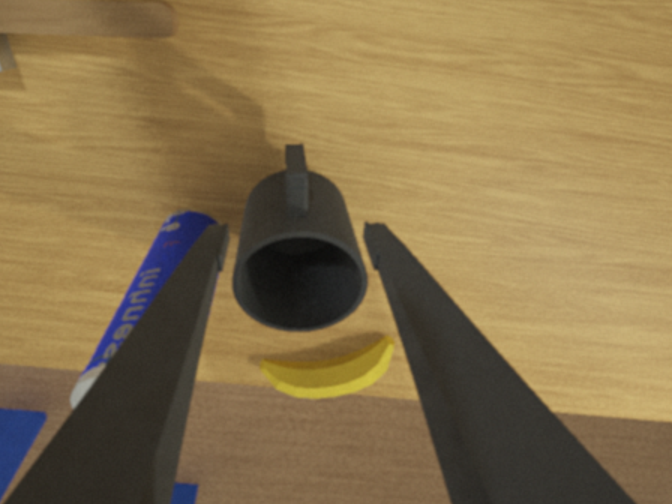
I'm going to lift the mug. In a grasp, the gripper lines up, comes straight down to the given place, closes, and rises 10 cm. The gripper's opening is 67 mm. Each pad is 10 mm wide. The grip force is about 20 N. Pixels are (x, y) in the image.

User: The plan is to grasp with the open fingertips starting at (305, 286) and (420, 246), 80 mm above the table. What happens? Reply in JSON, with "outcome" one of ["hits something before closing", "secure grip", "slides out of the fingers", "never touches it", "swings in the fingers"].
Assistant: {"outcome": "never touches it"}
